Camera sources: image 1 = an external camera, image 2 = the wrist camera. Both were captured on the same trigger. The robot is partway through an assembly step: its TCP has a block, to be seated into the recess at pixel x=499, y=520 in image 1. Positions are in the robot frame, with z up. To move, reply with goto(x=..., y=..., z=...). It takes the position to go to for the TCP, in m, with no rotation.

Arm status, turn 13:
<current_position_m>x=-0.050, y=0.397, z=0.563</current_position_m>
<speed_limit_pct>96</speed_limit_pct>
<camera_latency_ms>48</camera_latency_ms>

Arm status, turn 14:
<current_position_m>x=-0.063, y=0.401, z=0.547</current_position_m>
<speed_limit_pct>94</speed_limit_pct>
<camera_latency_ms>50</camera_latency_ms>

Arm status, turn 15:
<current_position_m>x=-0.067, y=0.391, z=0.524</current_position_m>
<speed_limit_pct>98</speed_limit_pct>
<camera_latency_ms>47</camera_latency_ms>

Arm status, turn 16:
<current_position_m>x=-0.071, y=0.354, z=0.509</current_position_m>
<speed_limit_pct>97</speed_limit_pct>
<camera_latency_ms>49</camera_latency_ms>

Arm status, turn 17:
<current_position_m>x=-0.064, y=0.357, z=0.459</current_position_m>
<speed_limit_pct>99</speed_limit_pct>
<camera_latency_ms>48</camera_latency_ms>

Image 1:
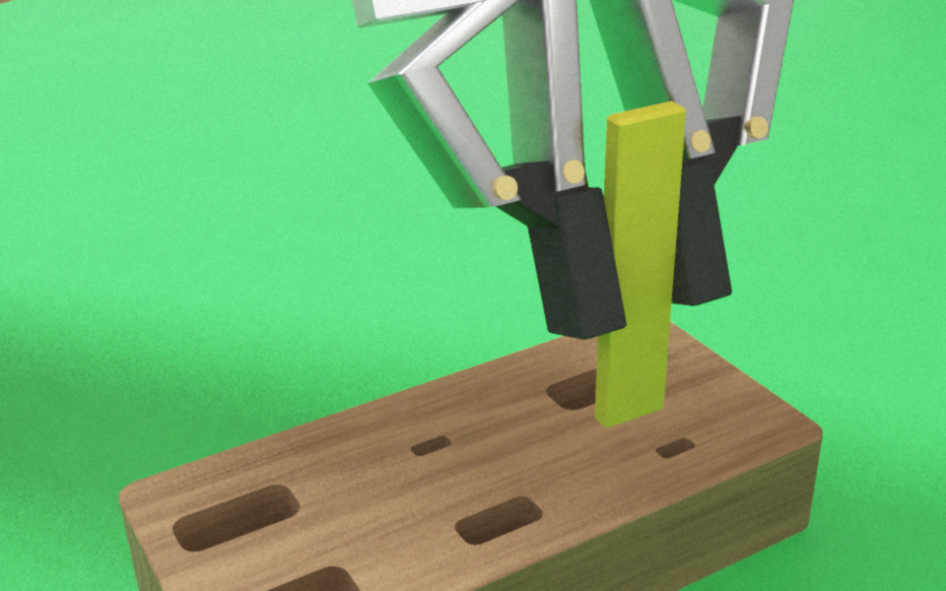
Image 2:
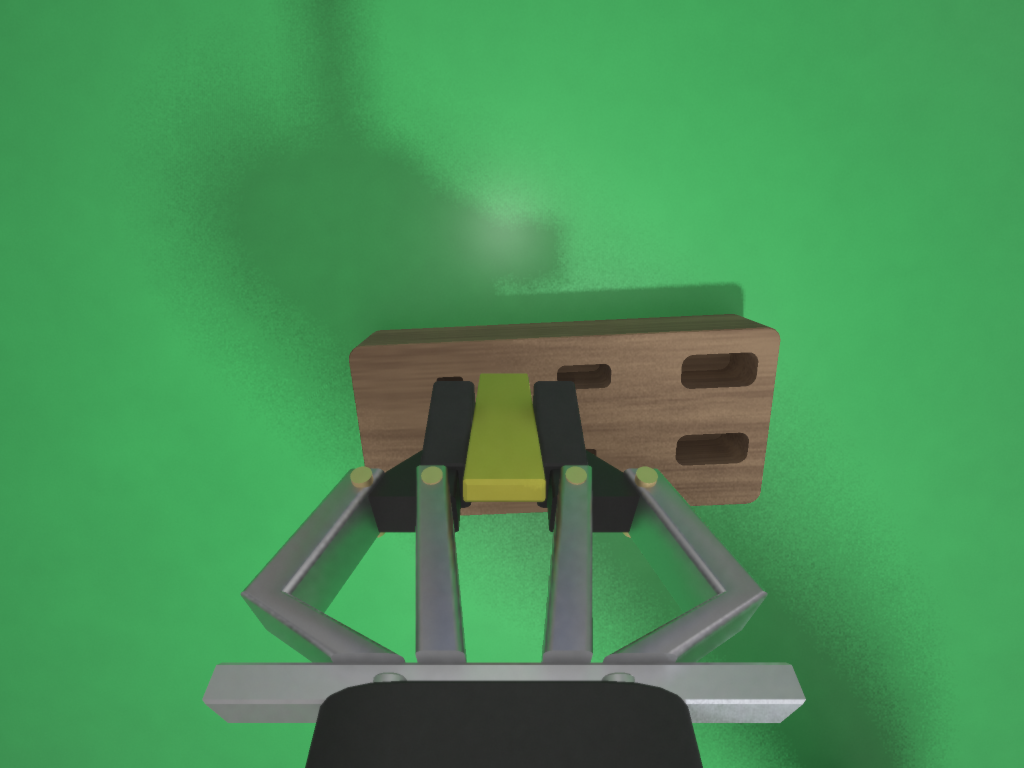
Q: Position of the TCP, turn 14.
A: x=-0.063, y=0.401, z=0.547
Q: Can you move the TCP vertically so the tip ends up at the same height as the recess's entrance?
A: goto(x=-0.064, y=0.357, z=0.437)
